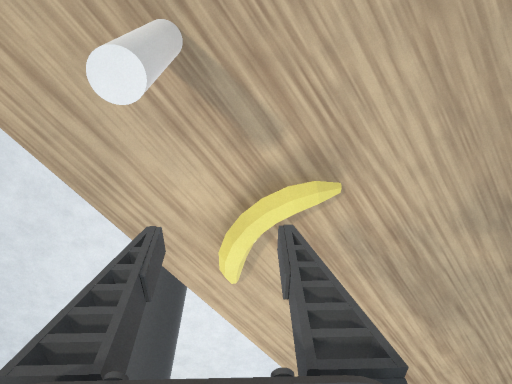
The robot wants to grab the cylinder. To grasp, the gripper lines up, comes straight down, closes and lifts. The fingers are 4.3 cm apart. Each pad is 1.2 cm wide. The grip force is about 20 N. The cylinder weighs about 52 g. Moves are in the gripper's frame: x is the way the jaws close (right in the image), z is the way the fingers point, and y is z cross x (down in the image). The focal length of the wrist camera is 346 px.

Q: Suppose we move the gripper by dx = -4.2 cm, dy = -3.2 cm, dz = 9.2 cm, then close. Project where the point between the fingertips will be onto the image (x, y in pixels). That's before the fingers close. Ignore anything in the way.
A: (152, 87)

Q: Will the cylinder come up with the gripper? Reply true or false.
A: false

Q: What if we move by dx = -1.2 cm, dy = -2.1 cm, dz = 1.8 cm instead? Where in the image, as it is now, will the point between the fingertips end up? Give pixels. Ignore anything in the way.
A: (190, 165)

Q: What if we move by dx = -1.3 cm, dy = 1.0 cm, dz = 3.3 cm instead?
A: (199, 210)

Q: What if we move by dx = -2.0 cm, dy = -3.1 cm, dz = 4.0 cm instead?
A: (177, 123)

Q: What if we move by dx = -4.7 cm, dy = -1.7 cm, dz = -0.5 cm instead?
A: (77, 208)

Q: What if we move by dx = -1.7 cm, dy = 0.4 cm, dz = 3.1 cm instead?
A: (187, 202)

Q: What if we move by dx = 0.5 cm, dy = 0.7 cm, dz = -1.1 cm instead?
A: (234, 272)

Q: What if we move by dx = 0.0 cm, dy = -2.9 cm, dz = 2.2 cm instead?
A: (221, 143)
